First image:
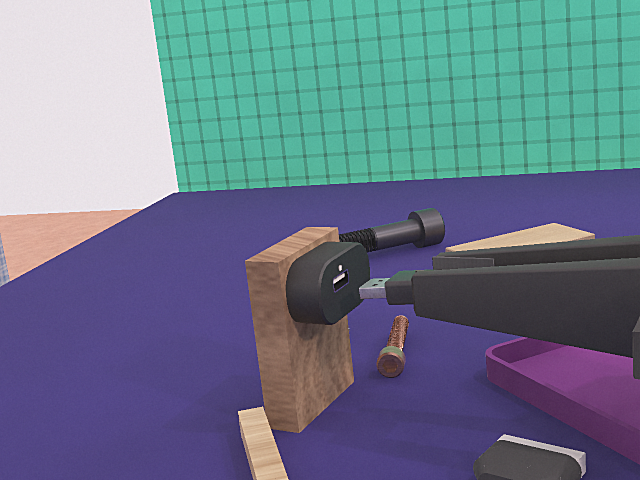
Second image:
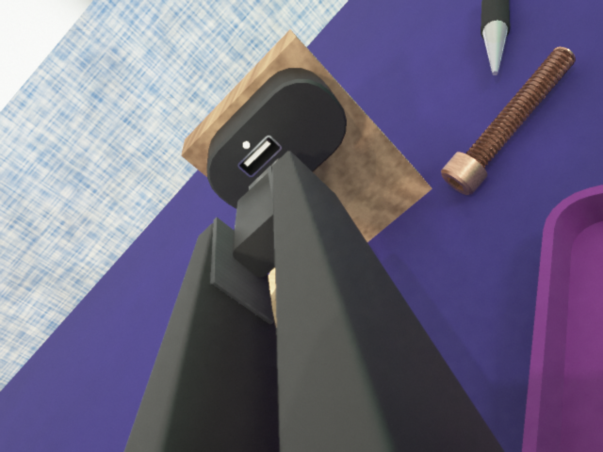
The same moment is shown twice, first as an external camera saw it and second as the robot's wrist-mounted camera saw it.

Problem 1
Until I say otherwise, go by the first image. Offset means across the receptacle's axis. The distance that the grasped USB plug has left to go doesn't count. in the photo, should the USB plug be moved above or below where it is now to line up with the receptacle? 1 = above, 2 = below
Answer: 1
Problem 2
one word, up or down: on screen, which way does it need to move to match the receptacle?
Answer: up
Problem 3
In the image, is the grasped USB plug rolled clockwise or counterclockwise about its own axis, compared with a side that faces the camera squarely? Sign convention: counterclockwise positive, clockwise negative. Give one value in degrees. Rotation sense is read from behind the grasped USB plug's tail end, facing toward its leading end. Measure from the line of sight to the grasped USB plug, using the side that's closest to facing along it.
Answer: 18
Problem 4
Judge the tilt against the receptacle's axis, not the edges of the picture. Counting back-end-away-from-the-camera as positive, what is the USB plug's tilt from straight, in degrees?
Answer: -2 degrees
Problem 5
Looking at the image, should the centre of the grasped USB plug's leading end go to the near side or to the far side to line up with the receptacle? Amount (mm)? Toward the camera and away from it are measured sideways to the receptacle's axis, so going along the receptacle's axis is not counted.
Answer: near side, 1 mm
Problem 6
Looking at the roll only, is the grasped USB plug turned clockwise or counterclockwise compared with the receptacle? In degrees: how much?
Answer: 0°
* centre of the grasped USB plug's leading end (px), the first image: (365, 288)
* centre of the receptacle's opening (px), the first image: (341, 280)
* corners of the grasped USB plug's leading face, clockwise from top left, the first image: (358, 288), (371, 278), (373, 289), (360, 299)
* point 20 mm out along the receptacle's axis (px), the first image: (387, 283)
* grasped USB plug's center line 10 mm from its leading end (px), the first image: (388, 288)
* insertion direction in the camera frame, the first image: [-0.88, -0.03, 0.47]
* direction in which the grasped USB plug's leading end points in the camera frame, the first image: [-0.87, 0.06, 0.49]
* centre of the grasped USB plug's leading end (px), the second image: (269, 177)
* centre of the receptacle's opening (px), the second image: (259, 156)
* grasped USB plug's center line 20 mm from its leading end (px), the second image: (270, 207)
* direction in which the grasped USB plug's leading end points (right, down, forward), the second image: [-0.07, -0.46, 0.88]
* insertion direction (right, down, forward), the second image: [-0.14, -0.51, 0.85]
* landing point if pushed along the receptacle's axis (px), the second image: (266, 162)
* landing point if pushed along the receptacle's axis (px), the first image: (341, 287)
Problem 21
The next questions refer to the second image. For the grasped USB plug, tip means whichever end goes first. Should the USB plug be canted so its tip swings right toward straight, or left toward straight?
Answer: Left
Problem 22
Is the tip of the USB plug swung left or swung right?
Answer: It's swung right.
